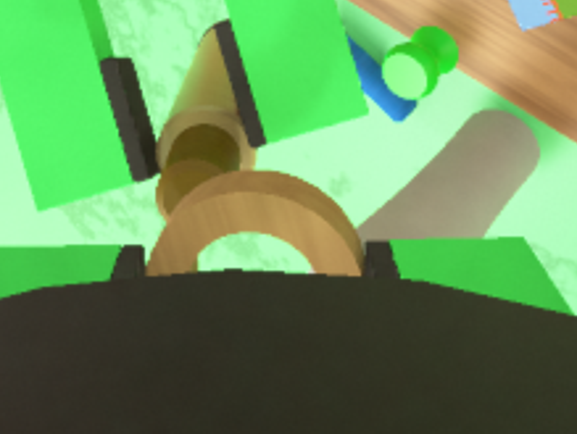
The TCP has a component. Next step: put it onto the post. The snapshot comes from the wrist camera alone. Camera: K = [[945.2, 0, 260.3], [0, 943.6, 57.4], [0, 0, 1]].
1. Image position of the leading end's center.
(261, 265)

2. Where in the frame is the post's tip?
(193, 200)

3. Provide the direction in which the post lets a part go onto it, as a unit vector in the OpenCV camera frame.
[0.04, -0.24, 0.97]

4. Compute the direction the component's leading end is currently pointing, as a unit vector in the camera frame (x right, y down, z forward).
[0.13, -0.25, 0.96]

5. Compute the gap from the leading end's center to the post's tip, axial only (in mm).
12.2

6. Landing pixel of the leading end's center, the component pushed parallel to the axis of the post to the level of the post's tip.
(264, 217)

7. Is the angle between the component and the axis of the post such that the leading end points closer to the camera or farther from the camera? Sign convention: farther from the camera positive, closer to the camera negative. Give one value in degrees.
-2

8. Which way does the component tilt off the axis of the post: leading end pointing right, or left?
Right

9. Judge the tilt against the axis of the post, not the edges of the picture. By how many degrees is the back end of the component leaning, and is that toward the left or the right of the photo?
5°, toward the left.

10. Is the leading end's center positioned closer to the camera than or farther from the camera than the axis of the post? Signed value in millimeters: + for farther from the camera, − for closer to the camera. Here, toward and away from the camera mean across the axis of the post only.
0.6

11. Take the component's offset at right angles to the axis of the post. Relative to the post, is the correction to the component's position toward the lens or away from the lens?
Toward the lens
